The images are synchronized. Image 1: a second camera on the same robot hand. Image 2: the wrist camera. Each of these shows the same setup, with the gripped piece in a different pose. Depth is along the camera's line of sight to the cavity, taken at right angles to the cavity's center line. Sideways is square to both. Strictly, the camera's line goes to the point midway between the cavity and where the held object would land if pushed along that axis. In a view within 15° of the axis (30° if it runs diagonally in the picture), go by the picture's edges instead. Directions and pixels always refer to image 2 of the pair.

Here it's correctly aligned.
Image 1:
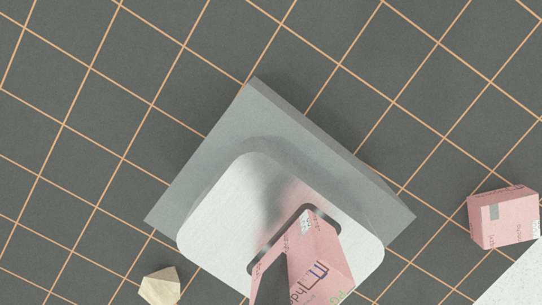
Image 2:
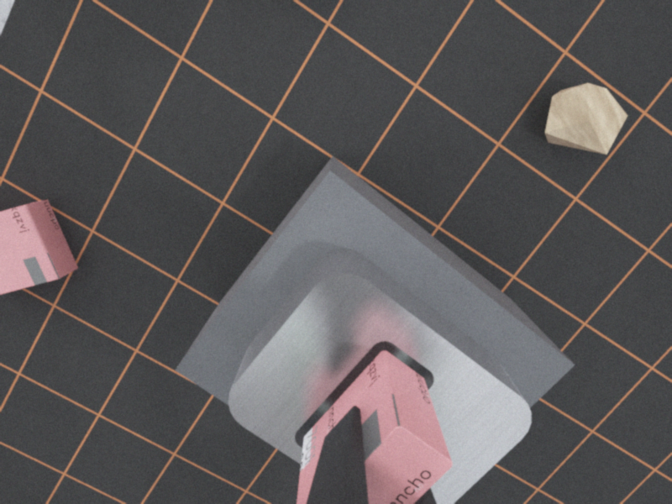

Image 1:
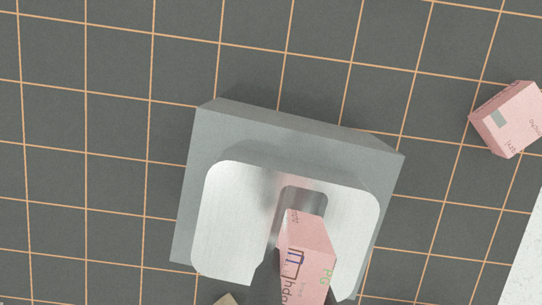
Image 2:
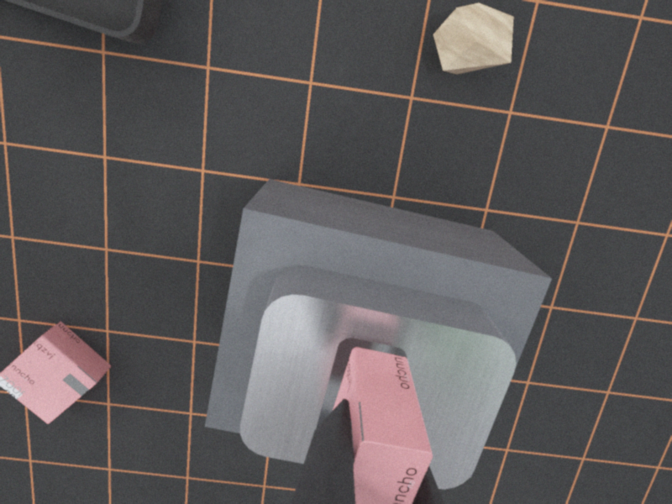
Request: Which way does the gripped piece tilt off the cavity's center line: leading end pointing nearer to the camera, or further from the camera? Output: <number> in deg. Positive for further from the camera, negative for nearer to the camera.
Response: -5.1

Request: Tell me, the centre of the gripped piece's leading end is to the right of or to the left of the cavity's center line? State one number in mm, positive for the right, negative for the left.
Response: 1.6
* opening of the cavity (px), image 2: (358, 403)

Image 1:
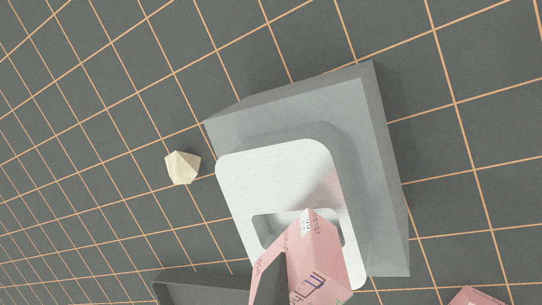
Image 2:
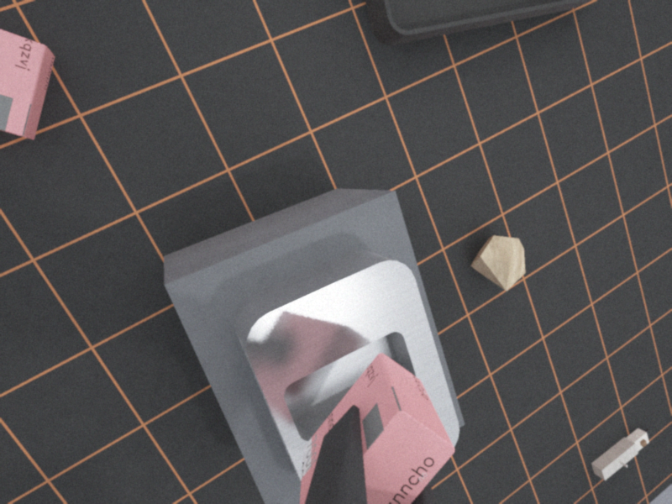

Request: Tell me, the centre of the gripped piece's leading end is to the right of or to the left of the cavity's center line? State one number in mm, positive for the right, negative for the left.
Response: -5.2
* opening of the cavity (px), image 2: (353, 385)

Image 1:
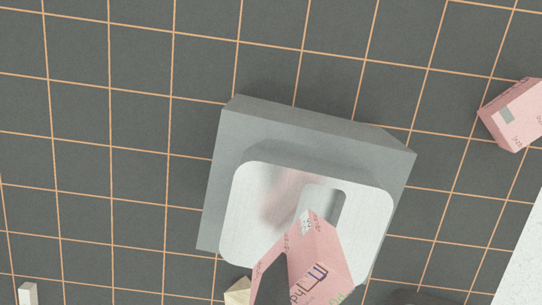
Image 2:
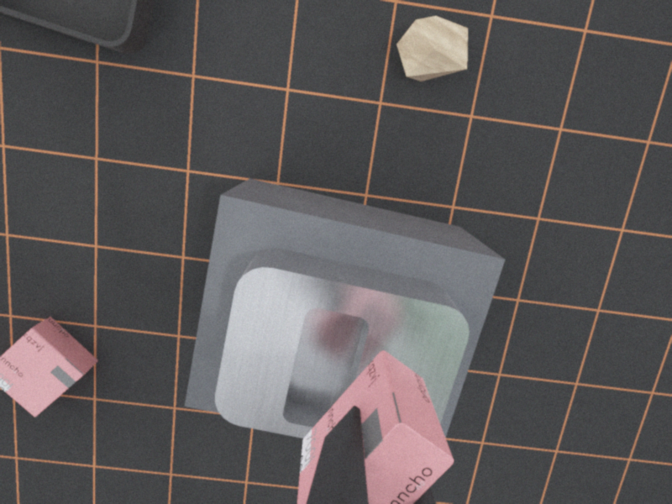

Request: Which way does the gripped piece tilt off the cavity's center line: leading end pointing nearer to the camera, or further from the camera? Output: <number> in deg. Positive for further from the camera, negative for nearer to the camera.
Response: 0.0

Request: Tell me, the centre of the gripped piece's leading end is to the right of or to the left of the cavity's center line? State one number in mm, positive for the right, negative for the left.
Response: 13.5
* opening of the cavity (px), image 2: (324, 371)

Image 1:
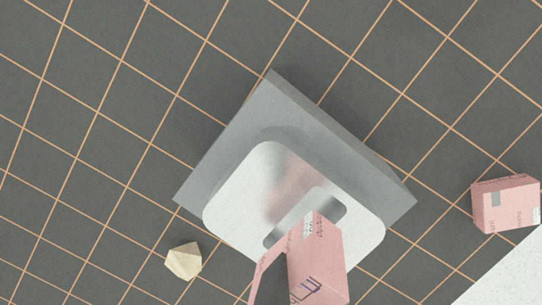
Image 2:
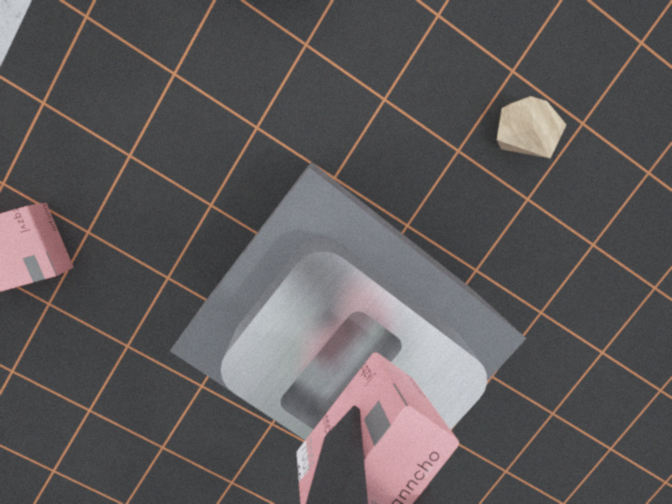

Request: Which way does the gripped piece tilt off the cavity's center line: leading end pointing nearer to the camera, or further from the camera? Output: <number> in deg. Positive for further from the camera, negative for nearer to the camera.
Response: 4.7

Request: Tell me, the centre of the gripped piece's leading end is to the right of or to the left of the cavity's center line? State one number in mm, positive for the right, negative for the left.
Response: 3.8
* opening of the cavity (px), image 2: (340, 374)
